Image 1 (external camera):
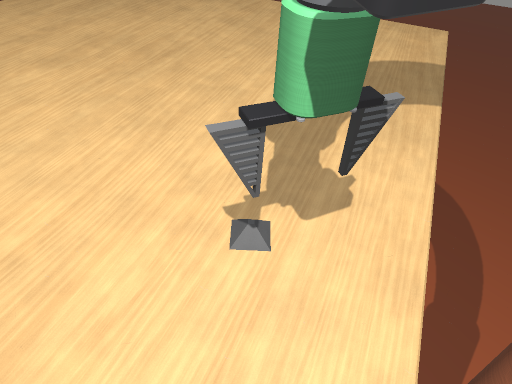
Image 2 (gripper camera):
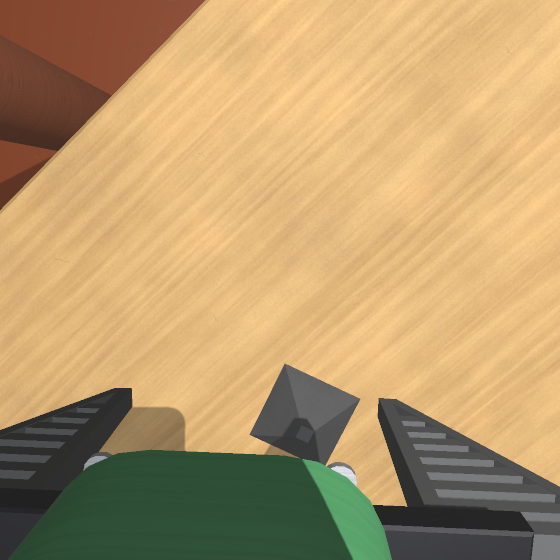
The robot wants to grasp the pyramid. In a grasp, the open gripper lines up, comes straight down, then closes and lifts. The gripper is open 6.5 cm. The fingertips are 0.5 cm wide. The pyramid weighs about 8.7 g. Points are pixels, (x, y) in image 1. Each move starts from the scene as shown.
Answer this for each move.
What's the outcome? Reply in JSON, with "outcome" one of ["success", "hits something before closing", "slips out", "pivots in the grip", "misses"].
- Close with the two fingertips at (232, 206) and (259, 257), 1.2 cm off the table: {"outcome": "slips out"}
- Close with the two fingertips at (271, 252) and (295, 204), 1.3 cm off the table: {"outcome": "misses"}
